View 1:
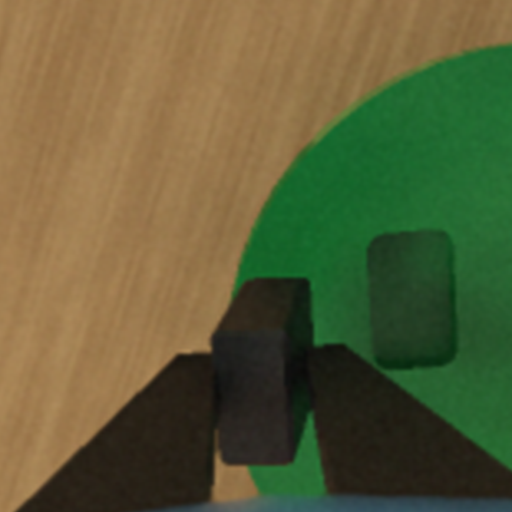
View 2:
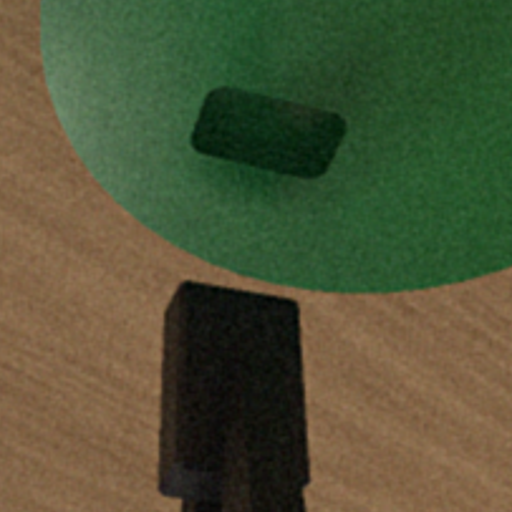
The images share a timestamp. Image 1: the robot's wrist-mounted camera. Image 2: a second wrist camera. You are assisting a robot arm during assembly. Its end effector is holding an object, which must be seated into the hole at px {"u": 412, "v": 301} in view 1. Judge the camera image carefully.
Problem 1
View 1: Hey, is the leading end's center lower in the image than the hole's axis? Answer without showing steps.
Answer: Yes
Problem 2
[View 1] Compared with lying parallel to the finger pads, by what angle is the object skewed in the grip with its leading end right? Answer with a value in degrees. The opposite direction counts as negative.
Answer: 9
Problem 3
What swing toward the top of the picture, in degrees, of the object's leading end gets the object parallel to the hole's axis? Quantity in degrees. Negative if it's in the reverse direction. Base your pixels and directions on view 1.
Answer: -4
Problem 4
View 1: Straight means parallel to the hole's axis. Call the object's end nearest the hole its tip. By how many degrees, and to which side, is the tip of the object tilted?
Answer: 9° to the right
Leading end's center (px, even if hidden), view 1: (280, 337)
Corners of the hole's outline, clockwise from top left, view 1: (365, 234), (453, 227), (458, 365), (373, 372)
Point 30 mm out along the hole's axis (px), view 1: (442, 350)
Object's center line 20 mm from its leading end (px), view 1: (258, 387)
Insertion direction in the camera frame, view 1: [0.01, -0.29, 0.96]
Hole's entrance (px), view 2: (268, 134)
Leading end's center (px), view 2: (231, 304)
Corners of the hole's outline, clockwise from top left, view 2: (210, 81), (353, 117), (322, 182), (185, 150)
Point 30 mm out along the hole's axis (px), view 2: (276, 307)
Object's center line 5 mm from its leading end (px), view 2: (231, 338)
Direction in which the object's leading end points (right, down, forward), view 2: [-0.01, -0.70, 0.72]
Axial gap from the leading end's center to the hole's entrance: 13 mm
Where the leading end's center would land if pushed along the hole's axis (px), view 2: (231, 234)
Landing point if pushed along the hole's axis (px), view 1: (277, 317)
